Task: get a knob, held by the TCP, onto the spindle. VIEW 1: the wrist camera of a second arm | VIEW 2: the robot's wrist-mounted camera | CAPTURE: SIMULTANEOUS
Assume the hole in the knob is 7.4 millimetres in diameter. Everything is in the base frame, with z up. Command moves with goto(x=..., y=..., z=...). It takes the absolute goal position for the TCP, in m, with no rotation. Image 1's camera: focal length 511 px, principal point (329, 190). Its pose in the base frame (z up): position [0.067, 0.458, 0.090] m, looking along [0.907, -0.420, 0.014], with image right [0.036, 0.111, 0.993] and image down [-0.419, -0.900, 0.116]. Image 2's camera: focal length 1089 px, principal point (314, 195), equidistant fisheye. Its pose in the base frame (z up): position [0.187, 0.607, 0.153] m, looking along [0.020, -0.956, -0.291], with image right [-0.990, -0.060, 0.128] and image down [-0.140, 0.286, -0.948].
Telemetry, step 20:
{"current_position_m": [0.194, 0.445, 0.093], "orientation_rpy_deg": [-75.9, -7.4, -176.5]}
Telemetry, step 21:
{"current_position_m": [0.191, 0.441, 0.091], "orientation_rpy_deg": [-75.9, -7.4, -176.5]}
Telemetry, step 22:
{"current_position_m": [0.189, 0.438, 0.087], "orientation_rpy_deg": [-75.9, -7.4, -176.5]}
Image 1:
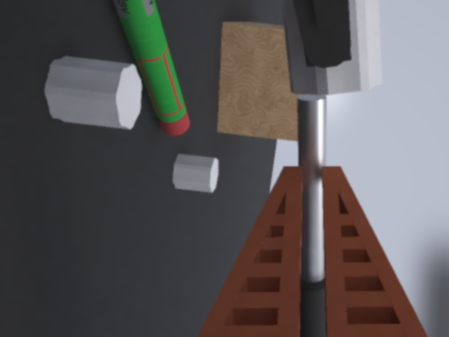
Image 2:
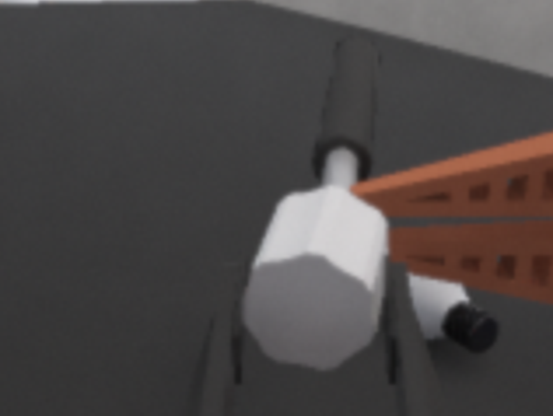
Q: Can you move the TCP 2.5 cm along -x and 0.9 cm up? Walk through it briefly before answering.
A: Now at [0.189, 0.438, 0.087]
Move by [-0.025, 0.000, 0.009]
x: 0.189 - 0.025 = 0.164
y: 0.438 + 0.000 = 0.438
z: 0.087 + 0.009 = 0.096
Final answer: goto(x=0.164, y=0.438, z=0.096)
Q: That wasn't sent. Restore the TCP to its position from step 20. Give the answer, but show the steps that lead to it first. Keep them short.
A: Now at [0.189, 0.438, 0.087]
Move by [0.005, 0.007, 0.006]
x: 0.189 + 0.005 = 0.194
y: 0.438 + 0.007 = 0.445
z: 0.087 + 0.006 = 0.093
Final answer: goto(x=0.194, y=0.445, z=0.093)
